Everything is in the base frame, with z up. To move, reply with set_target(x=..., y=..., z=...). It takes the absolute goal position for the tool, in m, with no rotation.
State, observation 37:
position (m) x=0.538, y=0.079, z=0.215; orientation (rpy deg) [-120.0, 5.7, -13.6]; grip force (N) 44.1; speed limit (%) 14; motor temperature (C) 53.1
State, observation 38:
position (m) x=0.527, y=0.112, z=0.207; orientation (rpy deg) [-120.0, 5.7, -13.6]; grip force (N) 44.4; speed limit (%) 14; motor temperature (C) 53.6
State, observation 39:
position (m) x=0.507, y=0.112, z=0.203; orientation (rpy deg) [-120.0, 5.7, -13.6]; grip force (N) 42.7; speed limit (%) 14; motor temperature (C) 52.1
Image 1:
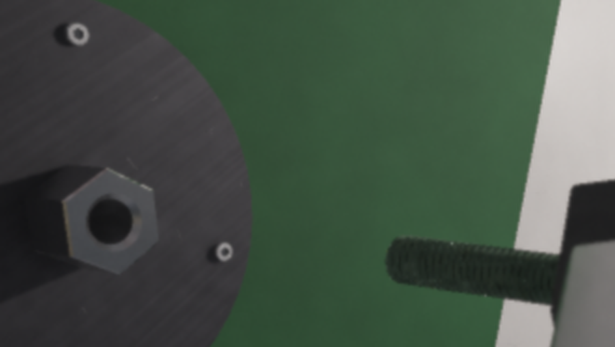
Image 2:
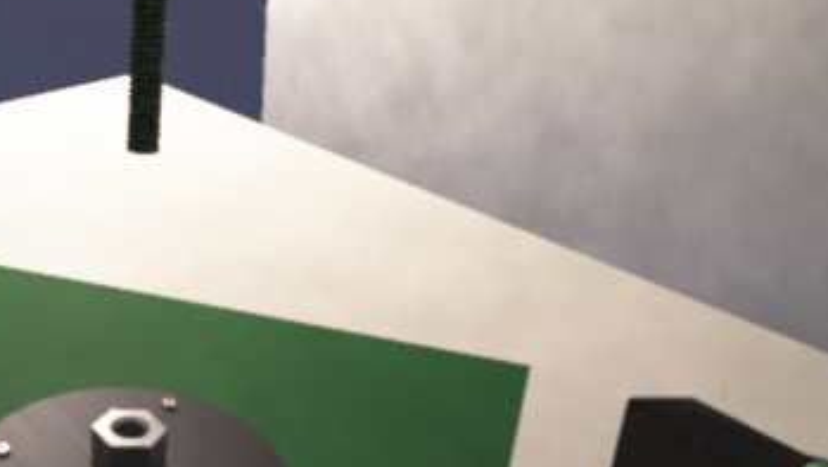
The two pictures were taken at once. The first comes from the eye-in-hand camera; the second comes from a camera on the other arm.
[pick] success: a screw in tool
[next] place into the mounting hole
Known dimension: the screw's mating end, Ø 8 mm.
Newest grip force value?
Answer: 42.7 N

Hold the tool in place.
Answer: set_target(x=0.507, y=0.112, z=0.203)

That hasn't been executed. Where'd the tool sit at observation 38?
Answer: x=0.527, y=0.112, z=0.207
